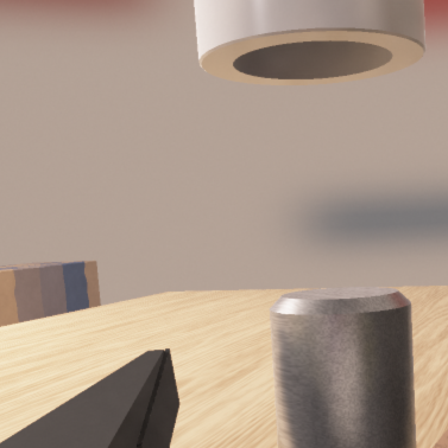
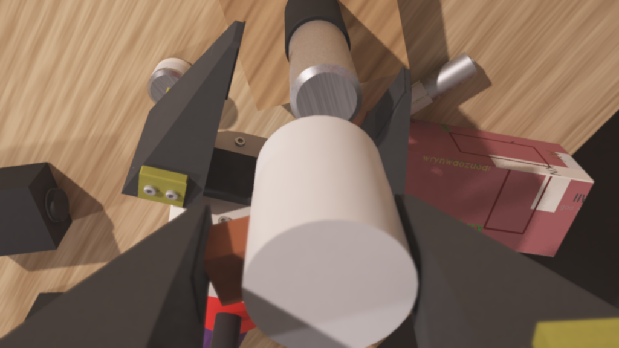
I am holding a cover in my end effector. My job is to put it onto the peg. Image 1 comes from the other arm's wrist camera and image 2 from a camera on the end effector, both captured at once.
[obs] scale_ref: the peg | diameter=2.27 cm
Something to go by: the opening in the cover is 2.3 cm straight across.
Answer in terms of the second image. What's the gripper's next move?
Move the cover 4.8 mm right and 4.9 mm closer to the camera. Then guide it straight on.
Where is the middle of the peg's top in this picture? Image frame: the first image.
(339, 292)
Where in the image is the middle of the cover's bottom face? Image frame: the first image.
(313, 62)
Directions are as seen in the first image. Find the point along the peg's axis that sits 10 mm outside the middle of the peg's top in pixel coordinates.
(336, 229)
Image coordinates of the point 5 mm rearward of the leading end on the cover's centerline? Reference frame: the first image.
(310, 26)
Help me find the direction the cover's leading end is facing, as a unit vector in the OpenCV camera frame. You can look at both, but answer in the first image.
[0.06, 0.99, 0.12]
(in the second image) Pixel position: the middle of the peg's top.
(326, 101)
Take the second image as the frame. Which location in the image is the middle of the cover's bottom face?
(318, 173)
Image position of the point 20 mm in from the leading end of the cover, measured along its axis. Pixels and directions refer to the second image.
(323, 216)
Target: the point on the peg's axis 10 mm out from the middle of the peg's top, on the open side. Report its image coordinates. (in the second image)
(328, 114)
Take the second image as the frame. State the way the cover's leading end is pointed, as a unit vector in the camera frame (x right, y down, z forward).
[-0.03, -0.50, 0.86]
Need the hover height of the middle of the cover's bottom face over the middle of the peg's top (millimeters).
34.3
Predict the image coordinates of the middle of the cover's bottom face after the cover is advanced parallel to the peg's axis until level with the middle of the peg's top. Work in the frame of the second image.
(313, 117)
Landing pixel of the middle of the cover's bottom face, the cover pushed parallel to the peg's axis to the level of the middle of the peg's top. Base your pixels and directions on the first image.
(325, 297)
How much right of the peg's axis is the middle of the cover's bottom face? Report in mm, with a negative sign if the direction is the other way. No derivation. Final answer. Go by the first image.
-2.3
